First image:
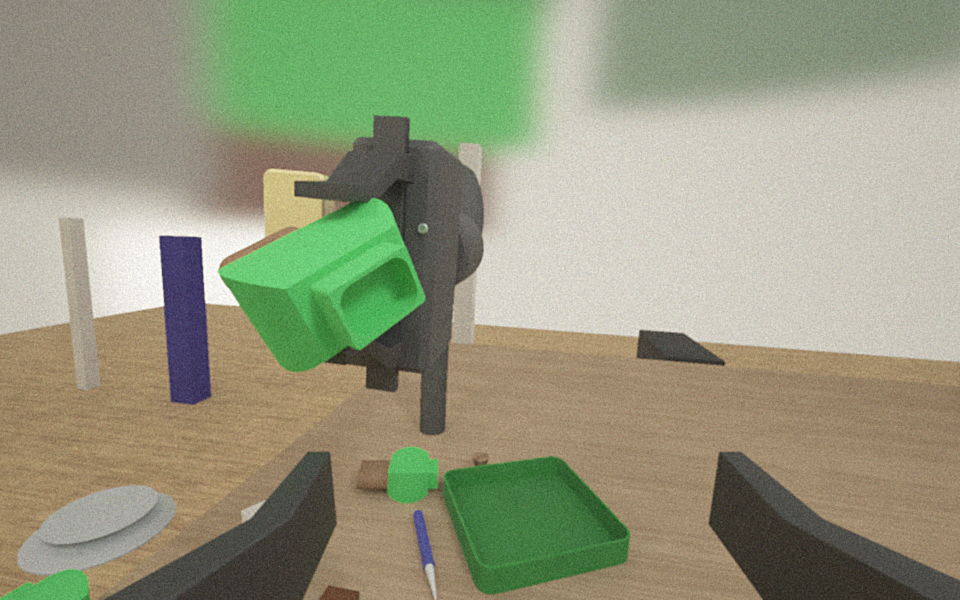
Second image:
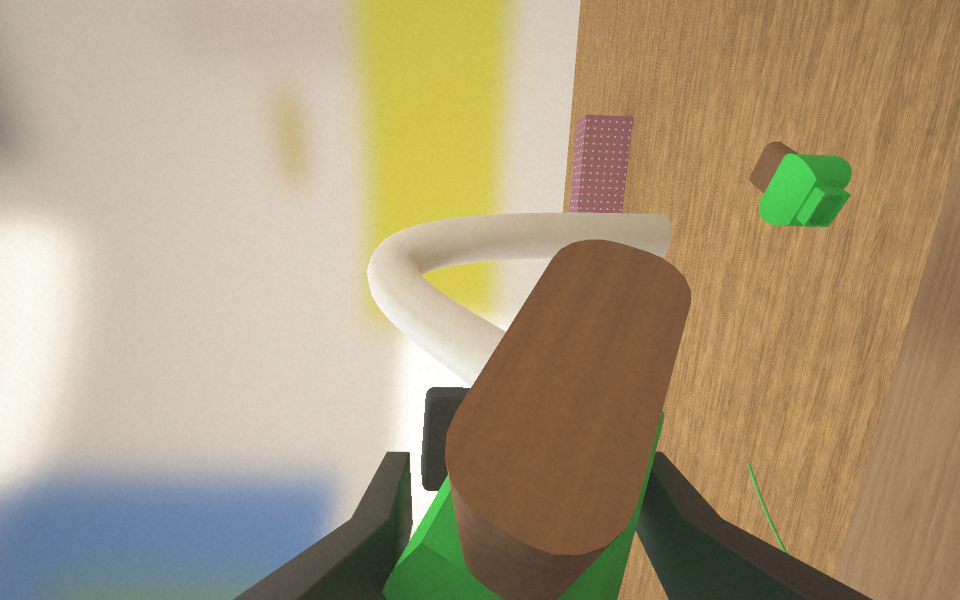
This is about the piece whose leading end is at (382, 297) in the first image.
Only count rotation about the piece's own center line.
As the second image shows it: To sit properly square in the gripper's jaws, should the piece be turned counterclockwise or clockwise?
Counterclockwise

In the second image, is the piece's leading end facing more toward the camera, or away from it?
Away

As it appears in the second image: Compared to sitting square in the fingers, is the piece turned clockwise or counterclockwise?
Clockwise

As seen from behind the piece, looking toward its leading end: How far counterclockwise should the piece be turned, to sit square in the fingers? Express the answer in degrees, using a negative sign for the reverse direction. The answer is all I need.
28.4

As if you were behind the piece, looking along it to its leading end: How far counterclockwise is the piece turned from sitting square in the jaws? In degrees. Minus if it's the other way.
-28.4
